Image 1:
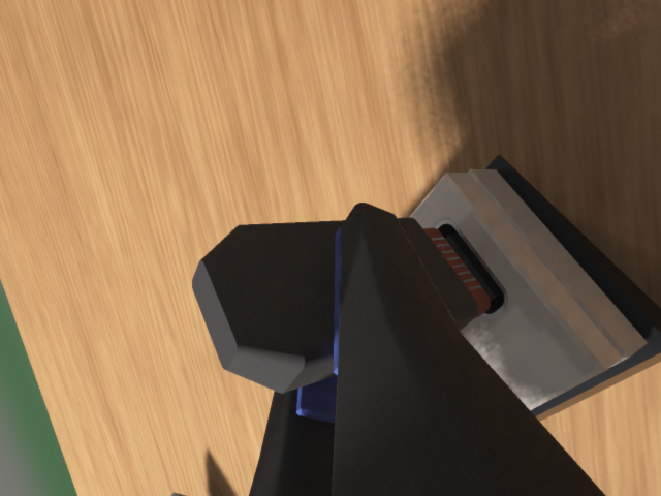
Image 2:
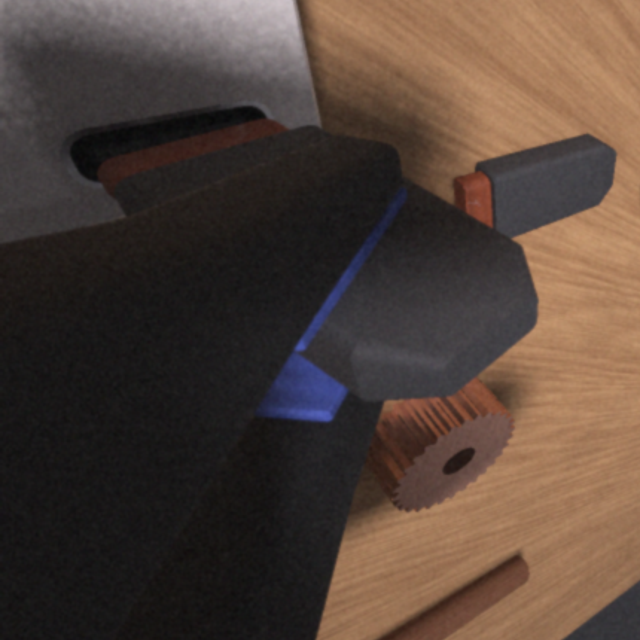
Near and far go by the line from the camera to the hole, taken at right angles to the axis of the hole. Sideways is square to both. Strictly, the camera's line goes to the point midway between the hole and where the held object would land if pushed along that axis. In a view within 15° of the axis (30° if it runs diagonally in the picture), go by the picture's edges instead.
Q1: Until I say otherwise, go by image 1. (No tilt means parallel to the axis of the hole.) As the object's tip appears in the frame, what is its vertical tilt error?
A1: Tip tilted down
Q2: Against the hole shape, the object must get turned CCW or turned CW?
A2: CW
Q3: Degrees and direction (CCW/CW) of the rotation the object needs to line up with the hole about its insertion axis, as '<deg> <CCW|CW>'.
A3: 2.1 CW
